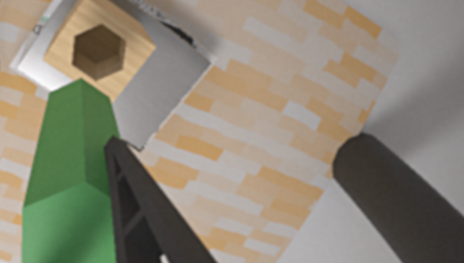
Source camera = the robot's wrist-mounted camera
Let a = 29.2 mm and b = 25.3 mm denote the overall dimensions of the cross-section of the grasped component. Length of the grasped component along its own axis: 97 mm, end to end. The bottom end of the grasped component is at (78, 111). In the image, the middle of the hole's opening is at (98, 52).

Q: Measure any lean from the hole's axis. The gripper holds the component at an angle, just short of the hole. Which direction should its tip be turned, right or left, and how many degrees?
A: Right, 2.1 degrees

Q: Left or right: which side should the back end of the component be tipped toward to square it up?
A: Left

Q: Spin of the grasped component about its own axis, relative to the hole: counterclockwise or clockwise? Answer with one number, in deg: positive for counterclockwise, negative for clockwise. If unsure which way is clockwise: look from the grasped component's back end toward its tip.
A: -0.3

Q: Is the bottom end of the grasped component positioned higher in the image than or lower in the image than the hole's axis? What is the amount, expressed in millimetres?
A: 15.3 mm lower

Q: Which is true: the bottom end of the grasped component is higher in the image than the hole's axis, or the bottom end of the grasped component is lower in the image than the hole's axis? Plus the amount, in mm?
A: 15.3 mm lower

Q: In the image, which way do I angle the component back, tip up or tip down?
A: Tip up

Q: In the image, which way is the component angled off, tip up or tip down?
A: Tip down

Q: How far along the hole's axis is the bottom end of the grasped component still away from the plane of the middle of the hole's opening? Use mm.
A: Can't tell exactly from nearly end-on: about 34 to 57 mm. A look from the side would settle it.

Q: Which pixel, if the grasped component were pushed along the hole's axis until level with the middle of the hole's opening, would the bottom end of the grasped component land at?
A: (81, 81)

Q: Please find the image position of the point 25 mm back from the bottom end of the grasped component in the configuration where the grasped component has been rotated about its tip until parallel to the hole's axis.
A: (75, 134)
